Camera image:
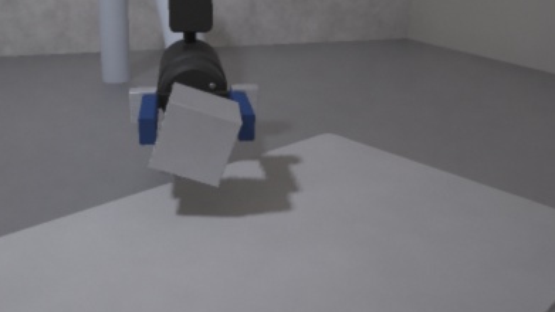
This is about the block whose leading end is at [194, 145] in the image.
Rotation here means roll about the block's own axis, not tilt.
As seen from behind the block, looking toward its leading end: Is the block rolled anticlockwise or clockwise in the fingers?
Anticlockwise

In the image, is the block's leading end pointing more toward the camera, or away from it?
Toward
